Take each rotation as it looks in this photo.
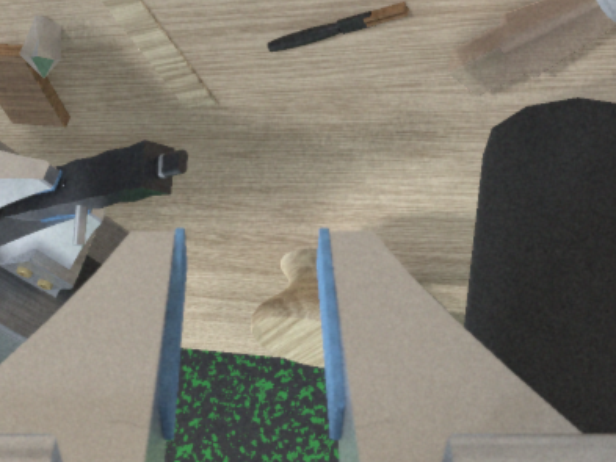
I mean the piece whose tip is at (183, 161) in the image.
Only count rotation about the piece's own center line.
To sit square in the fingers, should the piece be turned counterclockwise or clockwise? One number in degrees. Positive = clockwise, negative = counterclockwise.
20.5

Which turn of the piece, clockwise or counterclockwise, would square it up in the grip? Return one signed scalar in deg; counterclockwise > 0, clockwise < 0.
-20.5
